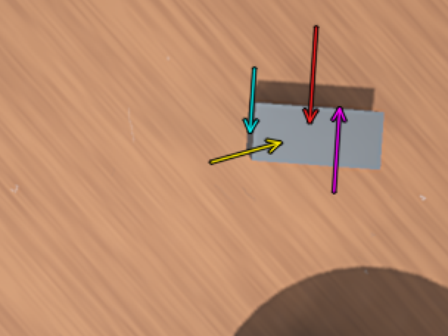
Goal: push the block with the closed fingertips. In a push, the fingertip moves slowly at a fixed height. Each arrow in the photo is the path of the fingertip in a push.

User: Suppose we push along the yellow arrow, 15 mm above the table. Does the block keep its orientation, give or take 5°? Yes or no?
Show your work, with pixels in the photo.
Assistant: The push goes from (211, 162) to (279, 142).
In the photo, it goes mostly right.
The center of mass is at (310, 133).
The push's line passes through the center of mass.
Pushing right, through the center of mass, slides it with almost no turn.
Answer: Yes
